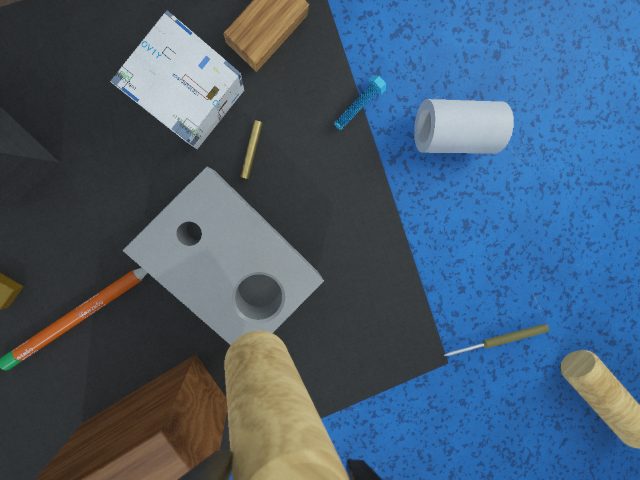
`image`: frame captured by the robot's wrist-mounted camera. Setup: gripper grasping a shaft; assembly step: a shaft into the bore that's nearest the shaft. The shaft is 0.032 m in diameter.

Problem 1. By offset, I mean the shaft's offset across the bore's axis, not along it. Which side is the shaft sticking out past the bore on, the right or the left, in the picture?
right

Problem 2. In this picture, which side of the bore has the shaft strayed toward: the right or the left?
It has strayed toward the right.

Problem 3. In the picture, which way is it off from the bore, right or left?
right

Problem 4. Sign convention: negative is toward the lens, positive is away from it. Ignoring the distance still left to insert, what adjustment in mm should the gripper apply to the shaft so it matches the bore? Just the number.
-13.8

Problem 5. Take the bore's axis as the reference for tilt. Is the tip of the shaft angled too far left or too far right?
Too far left
